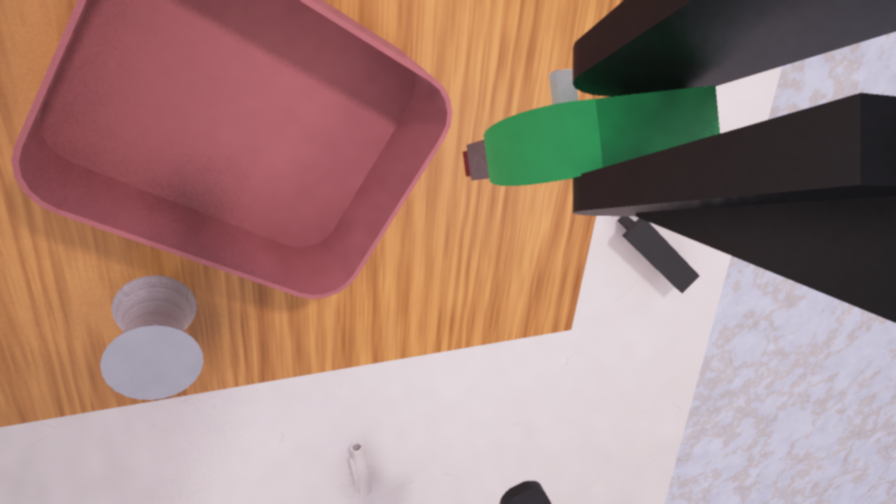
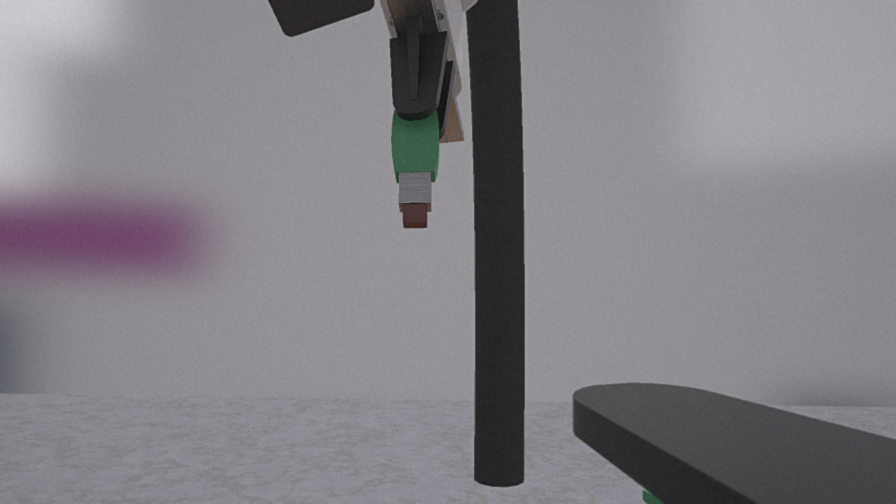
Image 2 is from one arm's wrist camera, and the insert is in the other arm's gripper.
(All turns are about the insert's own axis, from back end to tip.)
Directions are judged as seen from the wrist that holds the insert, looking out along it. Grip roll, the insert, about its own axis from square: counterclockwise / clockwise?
counterclockwise
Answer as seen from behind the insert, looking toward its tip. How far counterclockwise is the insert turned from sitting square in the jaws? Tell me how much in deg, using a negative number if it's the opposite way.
9.4
